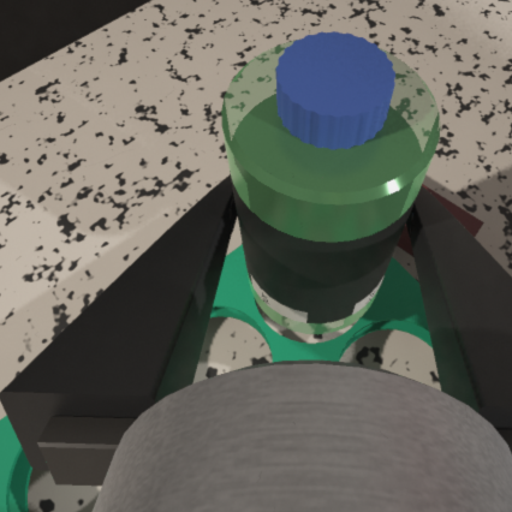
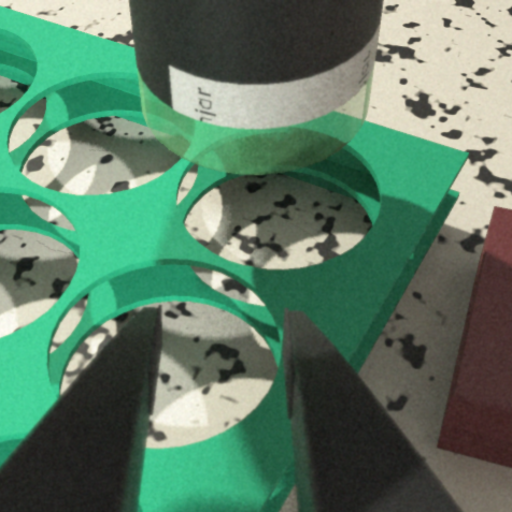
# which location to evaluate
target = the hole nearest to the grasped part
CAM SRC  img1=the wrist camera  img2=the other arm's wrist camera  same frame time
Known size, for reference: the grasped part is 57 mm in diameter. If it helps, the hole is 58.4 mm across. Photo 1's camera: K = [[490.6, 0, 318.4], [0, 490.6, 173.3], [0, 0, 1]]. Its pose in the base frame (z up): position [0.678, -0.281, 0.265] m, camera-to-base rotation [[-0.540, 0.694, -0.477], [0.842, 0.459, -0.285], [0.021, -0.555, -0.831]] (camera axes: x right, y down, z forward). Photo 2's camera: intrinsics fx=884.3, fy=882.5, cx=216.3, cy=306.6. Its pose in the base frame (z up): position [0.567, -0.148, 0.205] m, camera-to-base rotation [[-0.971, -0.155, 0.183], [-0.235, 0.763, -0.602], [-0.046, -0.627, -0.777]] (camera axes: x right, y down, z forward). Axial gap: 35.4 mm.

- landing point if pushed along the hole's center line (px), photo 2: (256, 201)
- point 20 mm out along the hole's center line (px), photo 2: (278, 138)
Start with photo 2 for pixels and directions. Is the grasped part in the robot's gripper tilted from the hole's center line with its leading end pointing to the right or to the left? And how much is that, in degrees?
left, 1°
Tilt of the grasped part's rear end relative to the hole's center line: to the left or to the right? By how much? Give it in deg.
right, 1°
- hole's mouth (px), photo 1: (311, 283)
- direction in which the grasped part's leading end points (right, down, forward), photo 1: [-0.05, 0.56, 0.83]
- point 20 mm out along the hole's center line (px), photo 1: (311, 268)
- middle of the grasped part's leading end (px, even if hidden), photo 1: (314, 269)
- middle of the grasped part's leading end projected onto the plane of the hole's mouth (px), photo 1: (313, 297)
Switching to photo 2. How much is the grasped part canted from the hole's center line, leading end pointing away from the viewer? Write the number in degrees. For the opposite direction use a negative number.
1
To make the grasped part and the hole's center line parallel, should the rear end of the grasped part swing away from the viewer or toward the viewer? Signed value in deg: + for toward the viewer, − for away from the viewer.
-1
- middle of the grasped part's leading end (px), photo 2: (254, 101)
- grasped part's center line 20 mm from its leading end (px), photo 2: (255, 33)
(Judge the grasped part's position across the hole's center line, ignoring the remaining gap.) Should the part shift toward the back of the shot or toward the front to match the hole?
Toward the back
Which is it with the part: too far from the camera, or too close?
Too close to the camera, 4 mm.
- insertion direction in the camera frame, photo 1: [-0.02, 0.56, 0.83]
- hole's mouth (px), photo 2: (278, 192)
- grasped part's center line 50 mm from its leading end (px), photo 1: (320, 212)
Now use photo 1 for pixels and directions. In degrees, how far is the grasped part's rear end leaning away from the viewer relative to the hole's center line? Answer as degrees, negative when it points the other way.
1
